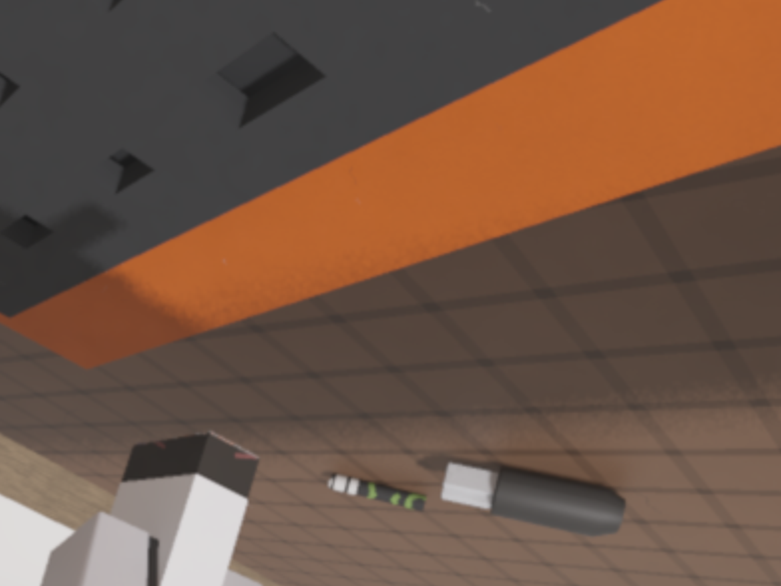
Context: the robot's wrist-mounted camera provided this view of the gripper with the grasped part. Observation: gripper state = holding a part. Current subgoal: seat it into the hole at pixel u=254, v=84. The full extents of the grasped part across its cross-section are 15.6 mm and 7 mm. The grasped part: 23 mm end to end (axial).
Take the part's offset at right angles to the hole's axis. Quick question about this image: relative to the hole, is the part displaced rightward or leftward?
It's displaced rightward.

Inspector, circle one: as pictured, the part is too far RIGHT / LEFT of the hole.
Right

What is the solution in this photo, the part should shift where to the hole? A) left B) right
A

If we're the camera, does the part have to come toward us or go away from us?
toward us
